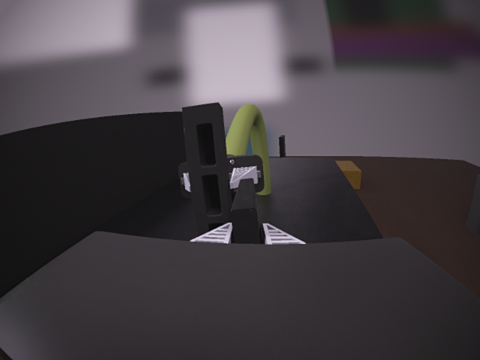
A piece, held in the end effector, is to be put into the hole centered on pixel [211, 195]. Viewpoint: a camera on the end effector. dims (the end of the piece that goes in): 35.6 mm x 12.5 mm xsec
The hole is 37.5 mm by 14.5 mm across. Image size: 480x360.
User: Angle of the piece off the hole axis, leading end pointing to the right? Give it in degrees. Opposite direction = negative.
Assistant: 0
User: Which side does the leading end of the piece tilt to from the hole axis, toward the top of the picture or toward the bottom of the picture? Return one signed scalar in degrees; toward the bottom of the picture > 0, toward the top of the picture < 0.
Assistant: 0
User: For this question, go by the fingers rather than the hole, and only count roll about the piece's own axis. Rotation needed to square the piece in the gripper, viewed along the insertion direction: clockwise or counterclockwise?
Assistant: Clockwise
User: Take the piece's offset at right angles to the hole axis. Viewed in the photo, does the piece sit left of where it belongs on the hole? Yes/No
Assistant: No
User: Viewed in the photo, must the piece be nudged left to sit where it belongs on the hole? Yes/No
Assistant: Yes
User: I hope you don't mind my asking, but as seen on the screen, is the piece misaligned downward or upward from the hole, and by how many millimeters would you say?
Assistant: Downward, 1.6 mm
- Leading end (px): (248, 197)
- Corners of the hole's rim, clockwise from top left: (201, 176), (217, 174), (222, 214), (206, 215)
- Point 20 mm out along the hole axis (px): (207, 201)
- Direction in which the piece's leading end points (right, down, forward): [0.02, -0.17, 0.98]
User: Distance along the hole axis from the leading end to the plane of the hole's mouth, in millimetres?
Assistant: Can't tell exactly from this far: probably 0 to 6 mm. A closer look would settle it.
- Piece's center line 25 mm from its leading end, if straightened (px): (248, 205)
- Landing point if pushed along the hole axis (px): (248, 197)
